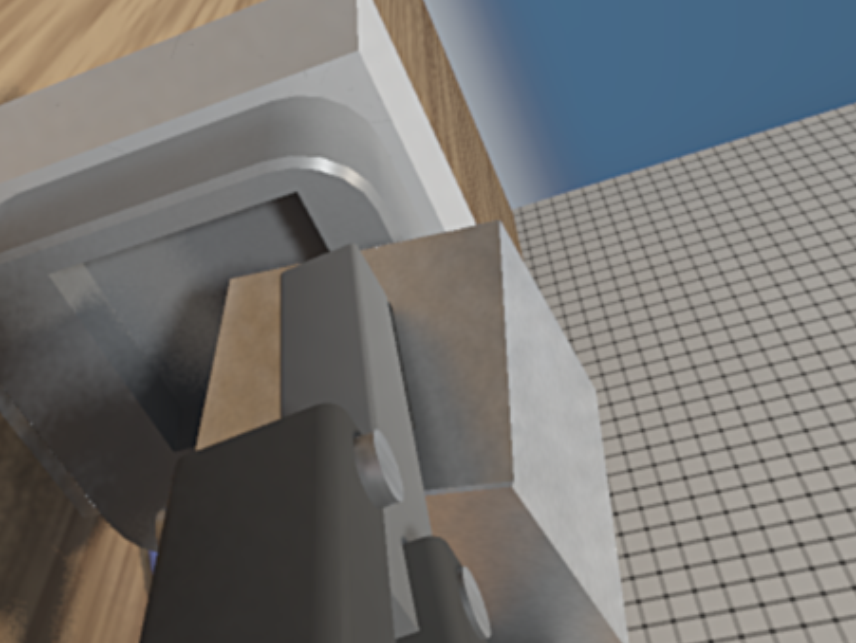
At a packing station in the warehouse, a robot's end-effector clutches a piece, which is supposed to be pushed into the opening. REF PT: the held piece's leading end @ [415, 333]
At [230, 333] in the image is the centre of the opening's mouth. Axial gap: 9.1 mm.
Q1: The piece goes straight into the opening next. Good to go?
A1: No. Swing the piece's back end 4° to the right and 12° toward the viewer, pivoting on its leading end. Turn it 2° clockwise, as seen from its back end. Move the piece 24.7 mm to the left and 10.8 mm away from the viewer. Then guide it straight in.
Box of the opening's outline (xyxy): [48, 191, 406, 452]
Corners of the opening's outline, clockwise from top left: [48, 274], [297, 191], [406, 390], [173, 452]
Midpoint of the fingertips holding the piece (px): [421, 430]
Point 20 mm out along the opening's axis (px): [213, 450]
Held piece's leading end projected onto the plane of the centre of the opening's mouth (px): [410, 283]
